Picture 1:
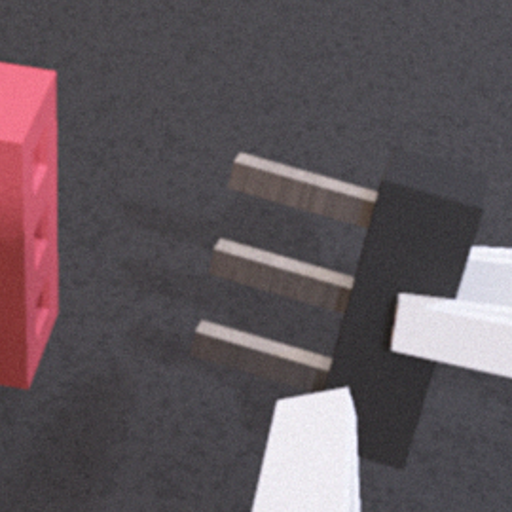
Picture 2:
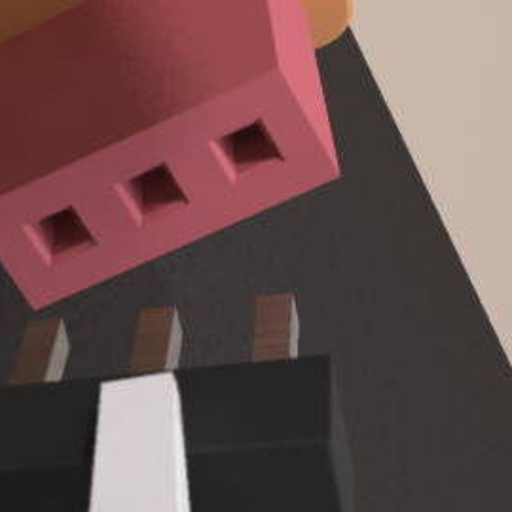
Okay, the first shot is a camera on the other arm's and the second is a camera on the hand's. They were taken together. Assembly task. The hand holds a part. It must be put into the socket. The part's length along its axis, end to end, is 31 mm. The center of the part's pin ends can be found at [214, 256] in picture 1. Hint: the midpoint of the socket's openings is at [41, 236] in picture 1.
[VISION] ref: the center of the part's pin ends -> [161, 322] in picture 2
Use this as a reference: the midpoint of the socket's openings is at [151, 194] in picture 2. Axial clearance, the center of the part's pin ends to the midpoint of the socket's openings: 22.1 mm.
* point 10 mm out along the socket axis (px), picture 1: [118, 248]
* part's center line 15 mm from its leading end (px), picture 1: [326, 289]
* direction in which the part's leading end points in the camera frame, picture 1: [-0.96, -0.28, 0.06]
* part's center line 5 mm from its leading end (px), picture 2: [156, 349]
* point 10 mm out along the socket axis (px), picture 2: [152, 243]
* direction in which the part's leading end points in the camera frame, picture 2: [0.15, -0.40, 0.91]
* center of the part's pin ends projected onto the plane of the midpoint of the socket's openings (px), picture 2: [158, 205]
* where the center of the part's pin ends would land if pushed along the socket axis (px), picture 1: [44, 228]

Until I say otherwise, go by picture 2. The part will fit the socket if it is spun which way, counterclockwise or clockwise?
counterclockwise

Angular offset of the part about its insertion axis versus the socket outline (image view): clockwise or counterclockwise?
clockwise

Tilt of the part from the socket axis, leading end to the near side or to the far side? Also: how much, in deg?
4 degrees to the far side

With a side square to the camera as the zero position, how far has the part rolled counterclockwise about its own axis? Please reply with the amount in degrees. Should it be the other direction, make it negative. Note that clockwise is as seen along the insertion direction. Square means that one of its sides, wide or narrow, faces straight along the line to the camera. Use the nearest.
20

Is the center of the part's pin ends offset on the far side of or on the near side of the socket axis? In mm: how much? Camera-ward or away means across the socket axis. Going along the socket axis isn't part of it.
1 mm to the far side

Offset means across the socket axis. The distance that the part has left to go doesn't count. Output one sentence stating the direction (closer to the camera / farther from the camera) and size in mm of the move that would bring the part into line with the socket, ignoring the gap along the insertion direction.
Move it 1 mm closer to the camera.

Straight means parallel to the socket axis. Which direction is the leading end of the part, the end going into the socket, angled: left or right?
right
